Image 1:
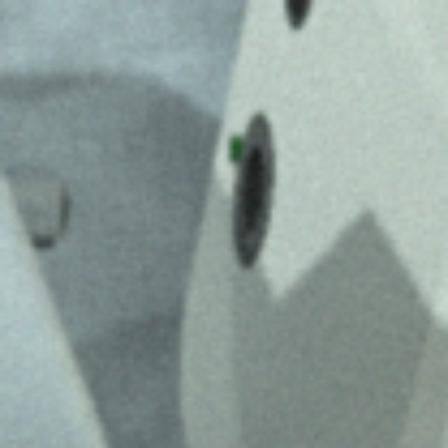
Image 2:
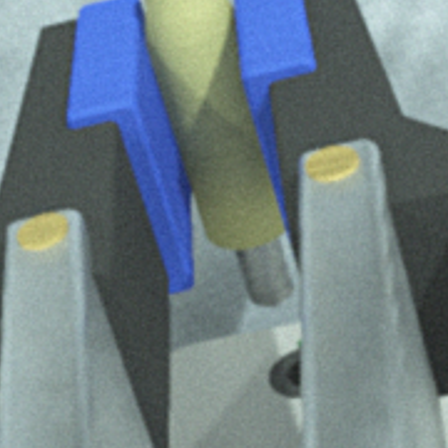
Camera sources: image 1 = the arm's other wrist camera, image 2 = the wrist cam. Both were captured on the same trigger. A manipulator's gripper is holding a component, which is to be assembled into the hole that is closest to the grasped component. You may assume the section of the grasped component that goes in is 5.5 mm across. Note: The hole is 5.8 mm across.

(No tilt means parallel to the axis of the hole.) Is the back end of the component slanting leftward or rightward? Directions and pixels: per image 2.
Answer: It slants leftward.

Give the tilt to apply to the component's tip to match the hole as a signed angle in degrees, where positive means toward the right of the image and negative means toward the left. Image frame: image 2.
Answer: -3°

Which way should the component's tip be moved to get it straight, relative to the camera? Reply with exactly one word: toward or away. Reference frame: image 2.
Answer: toward

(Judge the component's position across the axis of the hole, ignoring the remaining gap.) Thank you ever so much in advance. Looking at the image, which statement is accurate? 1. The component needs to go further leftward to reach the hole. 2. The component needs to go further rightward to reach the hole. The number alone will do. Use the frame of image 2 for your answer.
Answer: 2

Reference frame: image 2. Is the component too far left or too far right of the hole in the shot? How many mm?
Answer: Left, 2 mm

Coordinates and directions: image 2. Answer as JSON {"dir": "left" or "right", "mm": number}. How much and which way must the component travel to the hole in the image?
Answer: {"dir": "right", "mm": 2}

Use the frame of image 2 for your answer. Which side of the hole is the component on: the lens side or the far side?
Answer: the lens side

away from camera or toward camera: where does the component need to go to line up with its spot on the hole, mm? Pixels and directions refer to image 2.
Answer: away from camera, 1 mm
